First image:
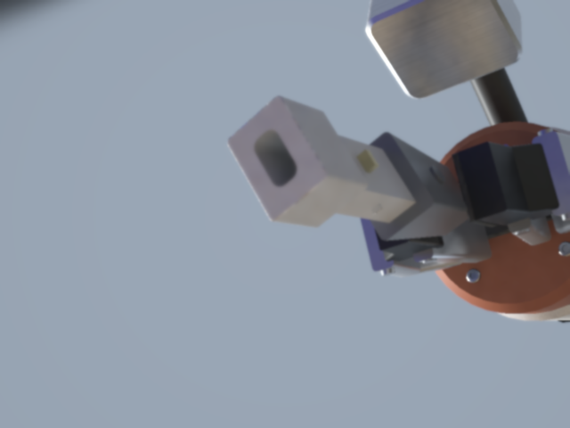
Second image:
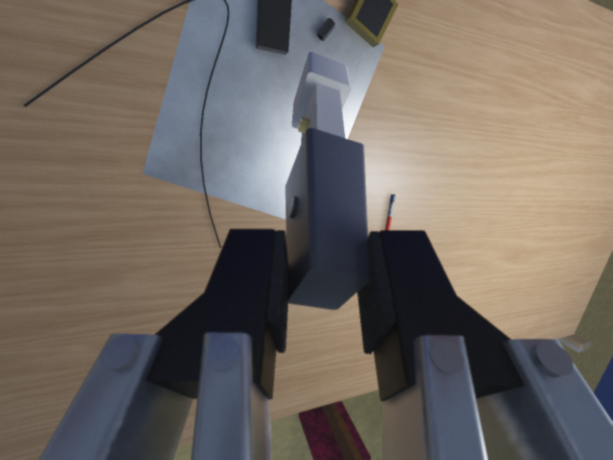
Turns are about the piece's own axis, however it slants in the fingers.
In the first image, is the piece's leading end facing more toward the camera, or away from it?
toward

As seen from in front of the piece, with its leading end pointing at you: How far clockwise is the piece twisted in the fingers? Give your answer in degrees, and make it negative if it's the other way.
-19
